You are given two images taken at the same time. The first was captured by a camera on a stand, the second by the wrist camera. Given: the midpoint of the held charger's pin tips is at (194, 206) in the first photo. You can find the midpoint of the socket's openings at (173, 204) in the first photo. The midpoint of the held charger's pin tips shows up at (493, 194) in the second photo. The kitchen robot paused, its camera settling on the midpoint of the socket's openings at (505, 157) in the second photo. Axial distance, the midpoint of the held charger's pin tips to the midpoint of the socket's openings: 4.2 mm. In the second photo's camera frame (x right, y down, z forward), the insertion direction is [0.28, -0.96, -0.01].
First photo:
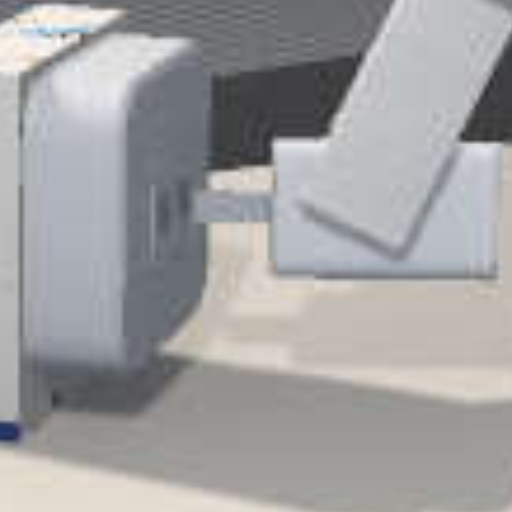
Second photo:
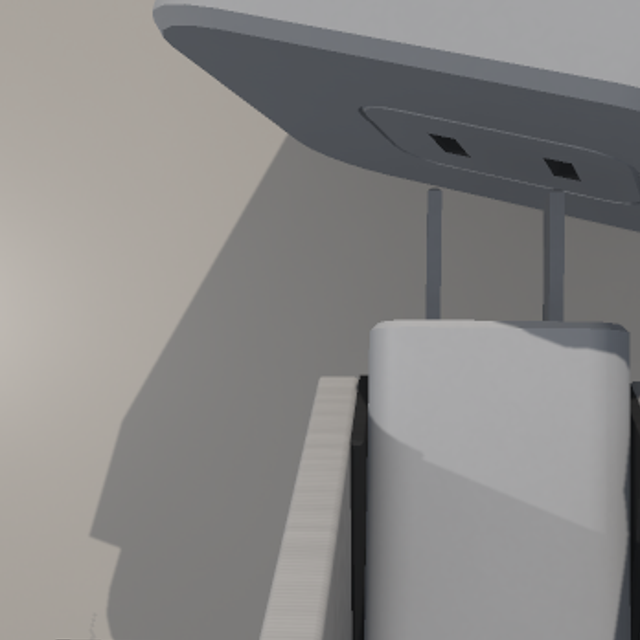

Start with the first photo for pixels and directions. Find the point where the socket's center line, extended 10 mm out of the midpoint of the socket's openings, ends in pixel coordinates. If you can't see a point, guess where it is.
(223, 209)
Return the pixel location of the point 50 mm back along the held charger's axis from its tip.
(446, 211)
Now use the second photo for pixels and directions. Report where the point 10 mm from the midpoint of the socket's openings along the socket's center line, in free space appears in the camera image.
(479, 246)
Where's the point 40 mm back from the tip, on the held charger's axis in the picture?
(490, 570)
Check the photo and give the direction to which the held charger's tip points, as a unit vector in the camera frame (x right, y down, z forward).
[0.02, -1.00, 0.08]
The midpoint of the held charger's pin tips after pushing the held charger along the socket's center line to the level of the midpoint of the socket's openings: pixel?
(504, 157)
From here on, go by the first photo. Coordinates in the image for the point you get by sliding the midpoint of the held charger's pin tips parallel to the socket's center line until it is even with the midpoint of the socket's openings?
(173, 204)
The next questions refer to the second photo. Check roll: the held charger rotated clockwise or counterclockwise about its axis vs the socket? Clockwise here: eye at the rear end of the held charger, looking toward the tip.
Clockwise
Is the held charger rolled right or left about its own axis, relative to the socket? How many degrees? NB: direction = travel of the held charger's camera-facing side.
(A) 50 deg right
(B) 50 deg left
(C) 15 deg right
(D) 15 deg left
C
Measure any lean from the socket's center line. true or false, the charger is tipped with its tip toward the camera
false
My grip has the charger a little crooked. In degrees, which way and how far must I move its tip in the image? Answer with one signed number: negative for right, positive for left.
-15°
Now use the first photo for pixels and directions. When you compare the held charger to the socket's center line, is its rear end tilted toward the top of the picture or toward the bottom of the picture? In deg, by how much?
Up, 4 deg
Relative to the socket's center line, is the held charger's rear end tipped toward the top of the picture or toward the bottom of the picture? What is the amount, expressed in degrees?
Up, 4 deg
